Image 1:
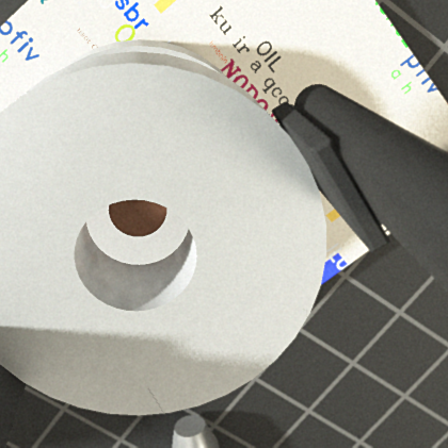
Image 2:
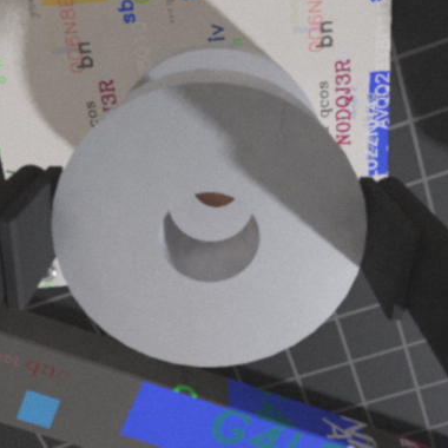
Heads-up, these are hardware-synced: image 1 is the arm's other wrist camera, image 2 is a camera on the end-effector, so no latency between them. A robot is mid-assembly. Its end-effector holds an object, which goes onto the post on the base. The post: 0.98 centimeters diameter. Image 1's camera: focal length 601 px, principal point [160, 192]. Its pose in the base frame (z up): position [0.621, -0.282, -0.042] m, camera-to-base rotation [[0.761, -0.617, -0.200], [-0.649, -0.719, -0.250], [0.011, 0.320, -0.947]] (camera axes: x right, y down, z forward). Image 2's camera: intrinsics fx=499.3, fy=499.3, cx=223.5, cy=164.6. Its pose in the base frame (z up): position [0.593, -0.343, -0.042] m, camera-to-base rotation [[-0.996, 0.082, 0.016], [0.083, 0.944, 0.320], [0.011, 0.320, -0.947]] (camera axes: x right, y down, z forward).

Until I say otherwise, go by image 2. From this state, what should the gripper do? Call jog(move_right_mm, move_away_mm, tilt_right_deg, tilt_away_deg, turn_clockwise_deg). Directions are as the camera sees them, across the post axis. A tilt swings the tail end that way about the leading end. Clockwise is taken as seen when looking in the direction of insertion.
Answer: jog(0.9, -1.0, 0, 0, 0)
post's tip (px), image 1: [137, 209]
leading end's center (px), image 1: [138, 217]
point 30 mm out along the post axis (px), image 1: [131, 297]
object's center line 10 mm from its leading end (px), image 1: [136, 243]
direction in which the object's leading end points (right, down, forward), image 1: [-0.01, -0.32, 0.95]
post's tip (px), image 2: [216, 185]
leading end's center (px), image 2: [211, 202]
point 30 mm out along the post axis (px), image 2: [215, 259]
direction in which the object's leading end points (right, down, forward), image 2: [-0.01, -0.32, 0.95]
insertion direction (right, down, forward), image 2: [-0.01, -0.32, 0.95]
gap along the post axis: 6.9 mm
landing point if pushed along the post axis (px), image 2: [211, 189]
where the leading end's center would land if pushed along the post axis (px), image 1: [139, 202]
